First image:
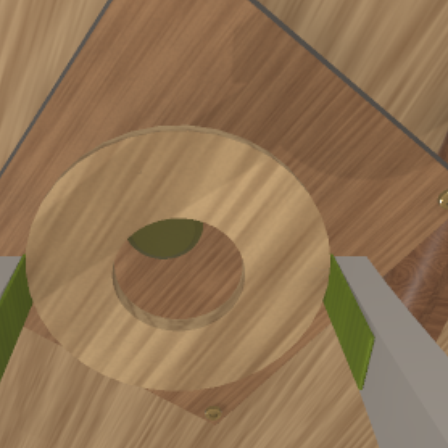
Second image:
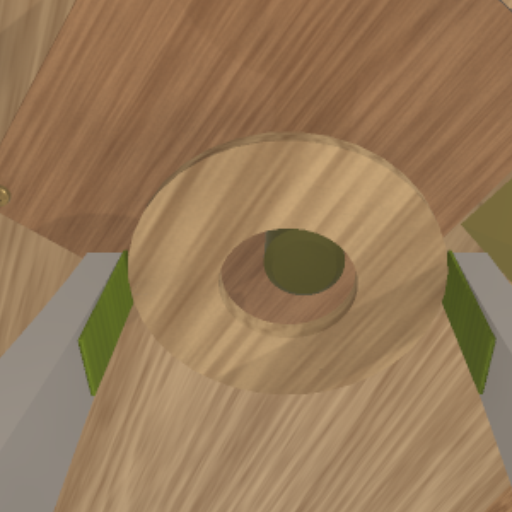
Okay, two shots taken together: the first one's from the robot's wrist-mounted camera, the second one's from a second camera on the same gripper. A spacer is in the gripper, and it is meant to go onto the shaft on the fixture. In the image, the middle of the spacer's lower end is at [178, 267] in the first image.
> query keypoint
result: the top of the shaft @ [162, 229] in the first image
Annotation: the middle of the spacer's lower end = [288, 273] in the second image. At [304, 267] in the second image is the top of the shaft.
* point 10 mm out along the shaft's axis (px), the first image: [161, 254]
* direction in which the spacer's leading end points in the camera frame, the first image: [-0.02, -0.43, 0.90]
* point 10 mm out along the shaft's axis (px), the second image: [305, 295]
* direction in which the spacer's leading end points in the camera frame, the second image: [-0.01, -0.50, 0.86]
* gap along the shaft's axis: 8.4 mm
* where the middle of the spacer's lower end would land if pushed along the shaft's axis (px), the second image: [288, 251]
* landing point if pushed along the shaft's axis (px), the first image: [178, 246]
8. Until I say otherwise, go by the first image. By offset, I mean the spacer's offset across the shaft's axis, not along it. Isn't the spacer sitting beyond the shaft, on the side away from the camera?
Yes
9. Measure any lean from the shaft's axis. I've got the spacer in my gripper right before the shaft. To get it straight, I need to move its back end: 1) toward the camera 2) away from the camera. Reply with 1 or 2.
2
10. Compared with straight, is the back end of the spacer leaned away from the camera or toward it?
Toward the camera
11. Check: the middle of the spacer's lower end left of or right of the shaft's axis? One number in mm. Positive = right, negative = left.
3.7
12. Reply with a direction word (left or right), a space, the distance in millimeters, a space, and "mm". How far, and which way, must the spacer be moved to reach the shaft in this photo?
left 3.7 mm
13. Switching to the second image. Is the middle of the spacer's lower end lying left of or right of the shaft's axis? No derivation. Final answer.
left
